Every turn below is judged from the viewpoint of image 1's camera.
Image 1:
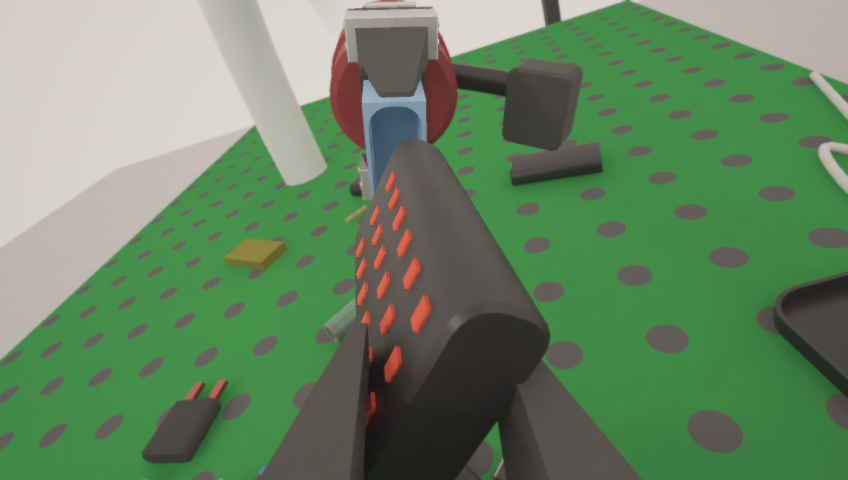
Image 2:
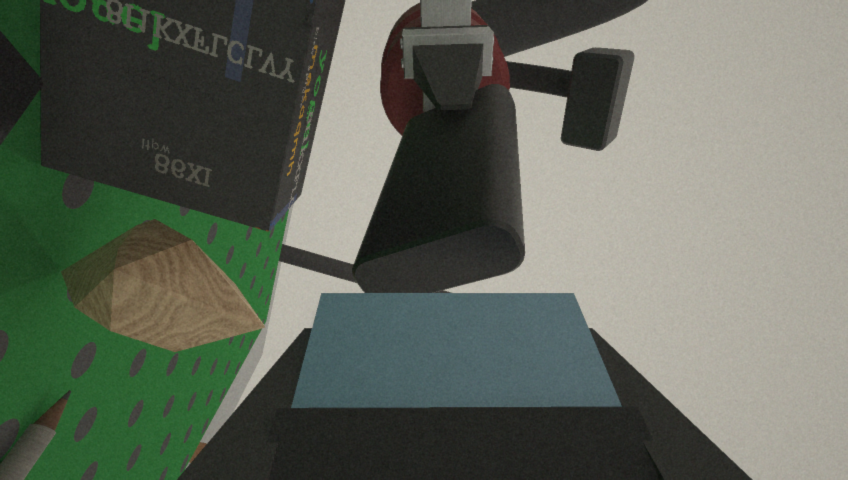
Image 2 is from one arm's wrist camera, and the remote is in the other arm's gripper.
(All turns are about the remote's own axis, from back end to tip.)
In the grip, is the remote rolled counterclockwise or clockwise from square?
clockwise
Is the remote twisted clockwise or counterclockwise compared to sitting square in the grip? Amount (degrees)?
24 degrees clockwise
